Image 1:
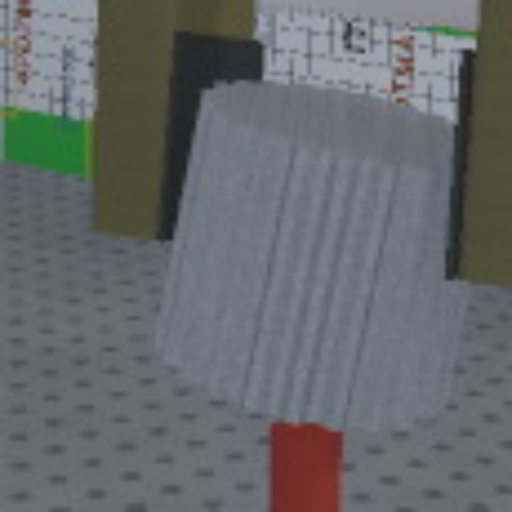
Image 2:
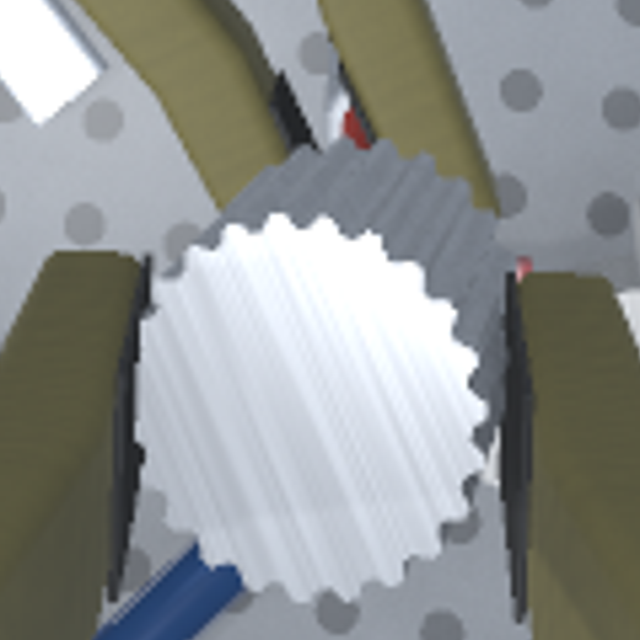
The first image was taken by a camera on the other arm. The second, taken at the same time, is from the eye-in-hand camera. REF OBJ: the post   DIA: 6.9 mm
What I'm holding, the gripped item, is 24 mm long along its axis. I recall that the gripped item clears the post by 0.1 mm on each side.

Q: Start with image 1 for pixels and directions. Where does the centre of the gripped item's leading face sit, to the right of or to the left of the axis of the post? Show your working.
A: Leading end at [300, 365], post at [306, 428]
Gap along the axis ≈ 7.1 mm
Pushed straight on, it lands at [298, 440]
Its miss has a component of 7.5 px to the left
Scale that way ≈ 10.58 px/mm
Offset = 7.5 / 10.58 = 0.7 mm
So: Left
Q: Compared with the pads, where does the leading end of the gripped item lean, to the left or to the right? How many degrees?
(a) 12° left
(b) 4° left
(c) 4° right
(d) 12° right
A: a
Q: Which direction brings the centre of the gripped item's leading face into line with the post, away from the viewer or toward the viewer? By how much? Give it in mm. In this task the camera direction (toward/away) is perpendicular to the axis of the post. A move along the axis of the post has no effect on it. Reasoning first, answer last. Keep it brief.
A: Image 1: leading end at [300, 365], post at [306, 428]
Image 2: leading end at [364, 304], post at [376, 320]
Let g be the gap along the axis, d the offset away from image 1's camera, and s the offset to the right in image 1
s ≈ -0.7 mm
In image 1 it looks 5.6 mm out along the axis: 0.96 g + 0.28 d = 5.6
In image 2 it looks -1.3 mm out along the axis: 0.34 g + 0.86 d + 0.38 s = -1.3
Solving: g = 7.0 mm, d = -4.0 mm
So: Away, 4.0 mm
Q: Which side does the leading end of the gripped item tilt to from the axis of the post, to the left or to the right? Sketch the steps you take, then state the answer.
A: Leading end at [300, 365]
20 mm back along its center line: [343, 160]
If it were straight, that would be at [306, 151]
The difference has a component of 36.8 px to the right
At about 10.8 px/mm, that's 36.8 / 10.8 = 3.4 mm
Its rear end leans asin(3.4 / 20) = 10° that way, so its leading end points to the left
So: Left
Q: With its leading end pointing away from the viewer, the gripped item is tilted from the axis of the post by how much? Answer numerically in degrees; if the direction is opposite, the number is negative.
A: +7
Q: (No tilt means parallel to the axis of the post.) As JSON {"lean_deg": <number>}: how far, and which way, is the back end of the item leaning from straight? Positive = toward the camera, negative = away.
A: {"lean_deg": 7}
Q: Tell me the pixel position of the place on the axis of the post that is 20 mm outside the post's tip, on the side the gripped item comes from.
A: [312, 219]
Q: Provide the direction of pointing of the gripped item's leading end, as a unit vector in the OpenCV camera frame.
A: [-0.20, 0.97, 0.13]
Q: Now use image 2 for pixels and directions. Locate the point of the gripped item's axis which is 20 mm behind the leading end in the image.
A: [312, 388]
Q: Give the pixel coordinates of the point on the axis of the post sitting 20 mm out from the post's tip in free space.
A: [379, 414]
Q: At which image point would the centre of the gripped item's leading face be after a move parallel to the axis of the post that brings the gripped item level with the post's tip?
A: [364, 275]
